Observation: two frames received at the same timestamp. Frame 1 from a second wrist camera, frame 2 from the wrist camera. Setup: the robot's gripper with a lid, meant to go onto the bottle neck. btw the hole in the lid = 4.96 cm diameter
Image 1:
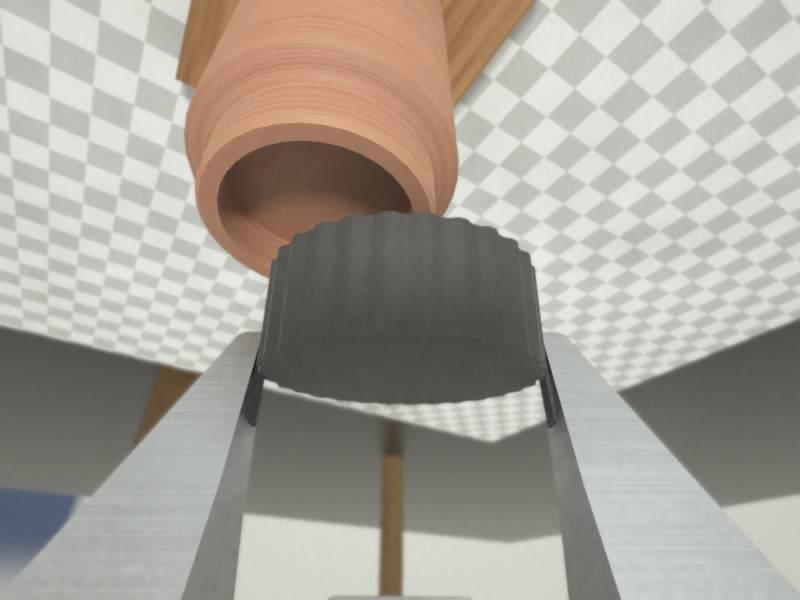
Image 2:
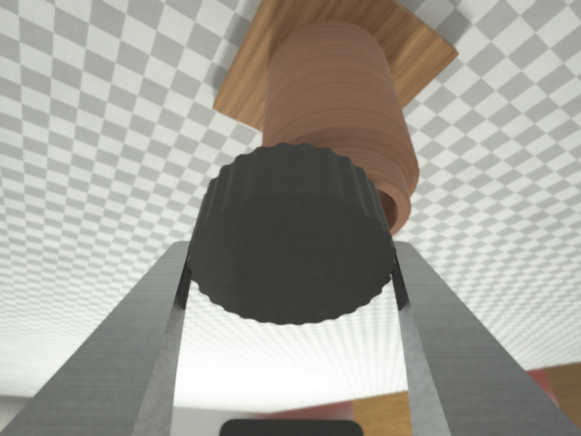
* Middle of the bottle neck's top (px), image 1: (318, 224)
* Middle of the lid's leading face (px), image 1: (402, 284)
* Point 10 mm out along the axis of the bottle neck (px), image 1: (312, 262)
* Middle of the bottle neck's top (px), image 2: (340, 220)
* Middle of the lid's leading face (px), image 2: (291, 220)
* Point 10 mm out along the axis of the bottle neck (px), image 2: (343, 245)
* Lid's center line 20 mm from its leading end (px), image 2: (291, 271)
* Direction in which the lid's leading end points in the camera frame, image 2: [-0.01, -0.67, 0.74]
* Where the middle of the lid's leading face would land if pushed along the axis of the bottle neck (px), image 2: (291, 201)
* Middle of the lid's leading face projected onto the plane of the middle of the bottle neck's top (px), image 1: (402, 258)

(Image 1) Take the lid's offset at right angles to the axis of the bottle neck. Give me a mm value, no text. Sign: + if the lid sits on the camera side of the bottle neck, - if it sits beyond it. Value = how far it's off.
-8.5

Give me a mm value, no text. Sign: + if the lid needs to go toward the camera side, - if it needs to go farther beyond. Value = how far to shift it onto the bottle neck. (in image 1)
8.5

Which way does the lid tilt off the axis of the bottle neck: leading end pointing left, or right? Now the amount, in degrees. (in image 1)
Left, 1°

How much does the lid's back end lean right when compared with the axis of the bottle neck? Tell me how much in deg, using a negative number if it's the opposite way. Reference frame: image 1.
1

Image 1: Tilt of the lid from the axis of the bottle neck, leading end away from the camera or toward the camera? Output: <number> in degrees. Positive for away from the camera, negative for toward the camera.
-12

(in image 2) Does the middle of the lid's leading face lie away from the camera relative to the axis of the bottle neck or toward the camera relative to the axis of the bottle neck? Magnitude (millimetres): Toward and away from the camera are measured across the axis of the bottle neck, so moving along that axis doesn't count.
Toward, 12.2 mm

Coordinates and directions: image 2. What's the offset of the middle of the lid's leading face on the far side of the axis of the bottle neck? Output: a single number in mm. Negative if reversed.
-12.2

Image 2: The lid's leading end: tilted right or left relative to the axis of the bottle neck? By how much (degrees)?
Left, 2°
